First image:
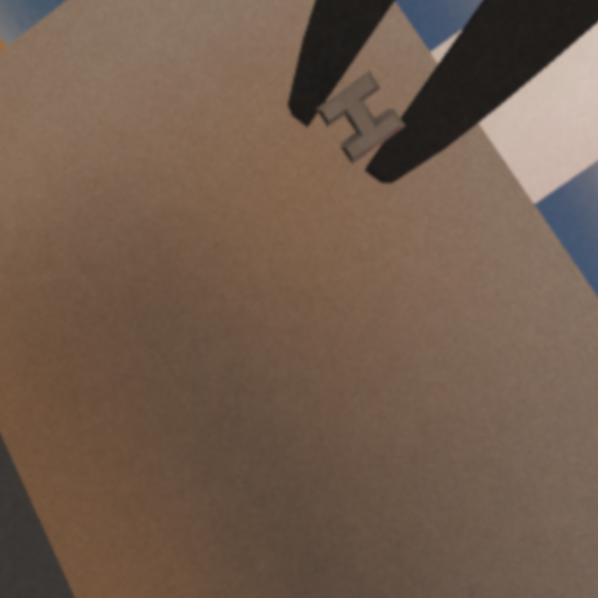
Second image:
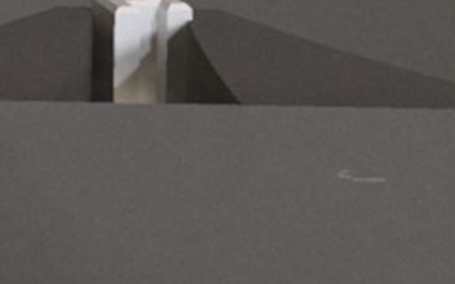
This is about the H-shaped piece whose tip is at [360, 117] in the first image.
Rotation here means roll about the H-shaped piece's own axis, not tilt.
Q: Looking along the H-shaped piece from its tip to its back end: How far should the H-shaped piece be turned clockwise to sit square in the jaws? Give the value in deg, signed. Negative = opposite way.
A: -19.6
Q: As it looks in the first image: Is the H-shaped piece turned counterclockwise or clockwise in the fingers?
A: Clockwise
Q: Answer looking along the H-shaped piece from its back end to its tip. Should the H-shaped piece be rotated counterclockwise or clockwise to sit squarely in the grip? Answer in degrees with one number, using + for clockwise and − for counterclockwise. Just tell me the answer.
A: 19.6
